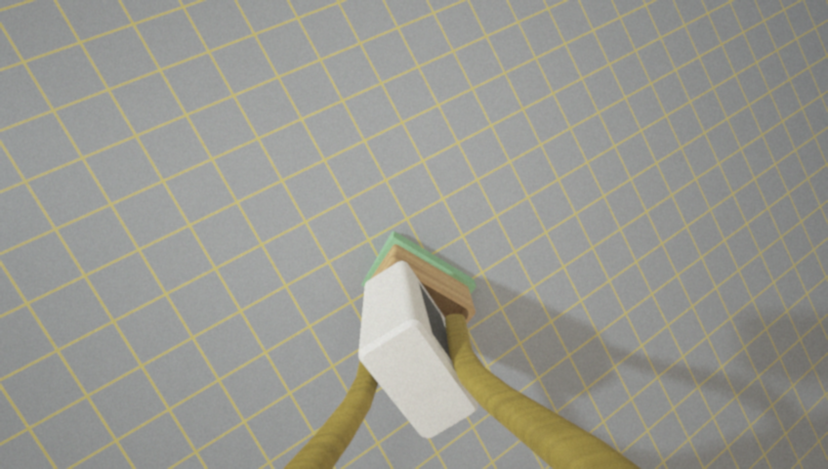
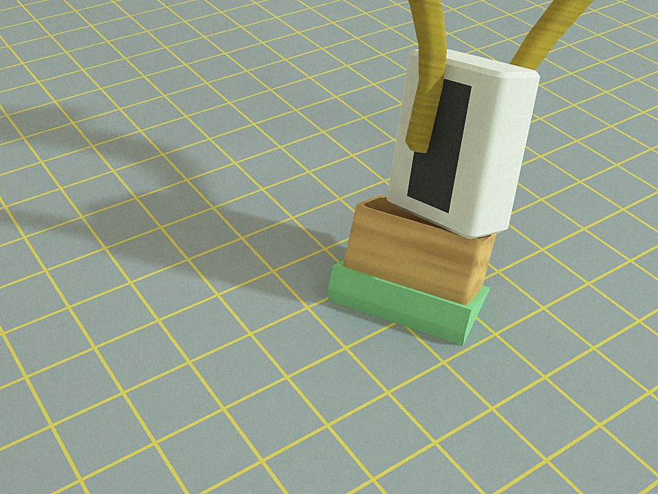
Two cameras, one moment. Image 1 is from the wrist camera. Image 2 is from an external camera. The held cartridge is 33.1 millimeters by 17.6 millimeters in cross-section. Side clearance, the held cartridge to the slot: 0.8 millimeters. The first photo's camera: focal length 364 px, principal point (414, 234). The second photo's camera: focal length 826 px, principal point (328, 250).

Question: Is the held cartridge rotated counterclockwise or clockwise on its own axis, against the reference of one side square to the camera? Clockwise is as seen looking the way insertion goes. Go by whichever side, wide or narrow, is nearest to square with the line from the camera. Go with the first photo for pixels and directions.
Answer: counterclockwise
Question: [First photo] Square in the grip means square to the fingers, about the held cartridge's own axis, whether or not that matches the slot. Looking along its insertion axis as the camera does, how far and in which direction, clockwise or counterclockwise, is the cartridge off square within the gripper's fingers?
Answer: It's 15° counterclockwise off square in the fingers.
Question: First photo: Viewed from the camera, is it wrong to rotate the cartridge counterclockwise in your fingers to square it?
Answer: Yes
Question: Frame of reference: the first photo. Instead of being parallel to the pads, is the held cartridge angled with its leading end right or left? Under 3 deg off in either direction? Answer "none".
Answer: left
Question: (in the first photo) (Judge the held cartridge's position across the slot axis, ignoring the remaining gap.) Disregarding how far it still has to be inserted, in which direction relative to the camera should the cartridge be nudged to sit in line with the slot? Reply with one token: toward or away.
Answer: away
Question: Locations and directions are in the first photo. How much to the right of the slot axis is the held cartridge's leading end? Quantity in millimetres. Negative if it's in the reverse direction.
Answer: -4
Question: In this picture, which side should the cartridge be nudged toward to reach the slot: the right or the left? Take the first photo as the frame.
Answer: It should be nudged toward the right.
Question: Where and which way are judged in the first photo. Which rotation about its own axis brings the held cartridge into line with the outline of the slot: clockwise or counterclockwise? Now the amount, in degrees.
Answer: 25 deg counterclockwise
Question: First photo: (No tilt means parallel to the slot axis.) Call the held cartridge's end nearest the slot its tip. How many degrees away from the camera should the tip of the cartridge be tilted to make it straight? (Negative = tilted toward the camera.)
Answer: -4°
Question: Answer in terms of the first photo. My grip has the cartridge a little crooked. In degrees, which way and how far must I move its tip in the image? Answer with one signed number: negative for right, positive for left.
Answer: -5°
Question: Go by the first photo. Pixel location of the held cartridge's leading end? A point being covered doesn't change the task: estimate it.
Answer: (407, 305)
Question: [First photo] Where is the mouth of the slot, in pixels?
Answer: (419, 308)
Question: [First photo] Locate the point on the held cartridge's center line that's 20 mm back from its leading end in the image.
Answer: (412, 334)
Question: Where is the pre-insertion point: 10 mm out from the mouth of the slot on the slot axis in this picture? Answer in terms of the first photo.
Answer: (419, 324)
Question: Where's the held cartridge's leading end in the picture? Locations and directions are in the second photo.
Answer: (445, 217)
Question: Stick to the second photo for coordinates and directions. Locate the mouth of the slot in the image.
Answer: (427, 216)
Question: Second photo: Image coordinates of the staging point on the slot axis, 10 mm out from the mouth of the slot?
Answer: (436, 182)
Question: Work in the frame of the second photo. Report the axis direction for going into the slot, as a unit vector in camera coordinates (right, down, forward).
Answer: [-0.20, 0.94, 0.28]
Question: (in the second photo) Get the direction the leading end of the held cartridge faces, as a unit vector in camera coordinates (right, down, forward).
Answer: [-0.12, 0.92, 0.37]
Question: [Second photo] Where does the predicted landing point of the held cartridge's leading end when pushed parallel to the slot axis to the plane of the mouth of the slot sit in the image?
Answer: (444, 221)
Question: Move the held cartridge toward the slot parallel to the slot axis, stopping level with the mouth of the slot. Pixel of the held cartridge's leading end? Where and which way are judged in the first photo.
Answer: (407, 303)
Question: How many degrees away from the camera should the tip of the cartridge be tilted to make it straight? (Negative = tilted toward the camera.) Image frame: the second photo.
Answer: -6°
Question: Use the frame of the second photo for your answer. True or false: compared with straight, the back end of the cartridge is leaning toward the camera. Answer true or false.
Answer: true
